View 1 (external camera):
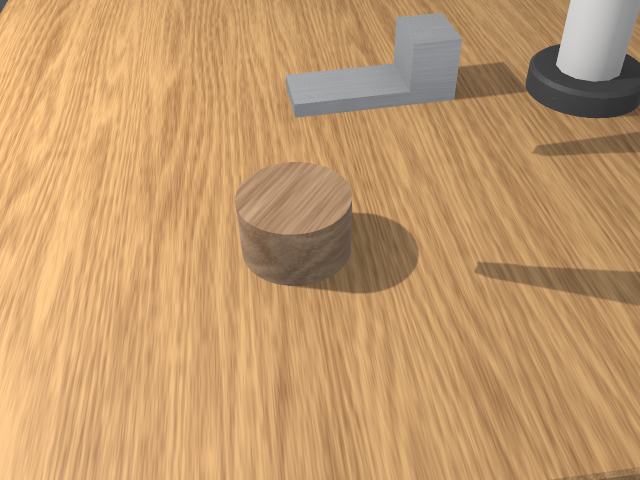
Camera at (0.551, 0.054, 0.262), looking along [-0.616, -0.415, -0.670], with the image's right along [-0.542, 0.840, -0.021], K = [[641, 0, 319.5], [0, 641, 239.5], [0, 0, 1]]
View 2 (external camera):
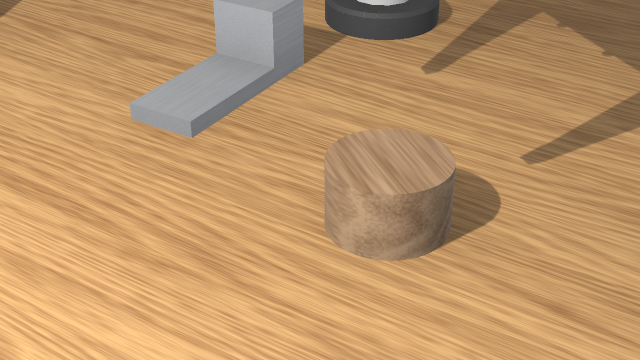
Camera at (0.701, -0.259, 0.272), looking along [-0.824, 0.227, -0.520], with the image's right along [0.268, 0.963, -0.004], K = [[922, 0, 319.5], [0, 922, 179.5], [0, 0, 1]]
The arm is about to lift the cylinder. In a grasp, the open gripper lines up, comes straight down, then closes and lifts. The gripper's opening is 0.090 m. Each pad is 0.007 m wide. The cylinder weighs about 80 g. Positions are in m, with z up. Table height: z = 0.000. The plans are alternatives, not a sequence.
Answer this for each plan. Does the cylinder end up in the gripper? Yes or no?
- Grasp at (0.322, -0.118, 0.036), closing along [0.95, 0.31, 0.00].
Yes
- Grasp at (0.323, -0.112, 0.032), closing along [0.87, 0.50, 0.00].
Yes
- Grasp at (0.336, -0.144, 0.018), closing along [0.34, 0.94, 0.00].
No
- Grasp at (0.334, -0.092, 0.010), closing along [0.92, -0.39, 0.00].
No
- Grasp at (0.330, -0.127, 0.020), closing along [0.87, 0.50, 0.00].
Yes
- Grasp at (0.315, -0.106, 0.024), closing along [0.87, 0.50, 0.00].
Yes
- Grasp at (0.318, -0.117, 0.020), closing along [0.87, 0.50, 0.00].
Yes
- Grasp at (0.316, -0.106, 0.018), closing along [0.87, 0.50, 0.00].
Yes
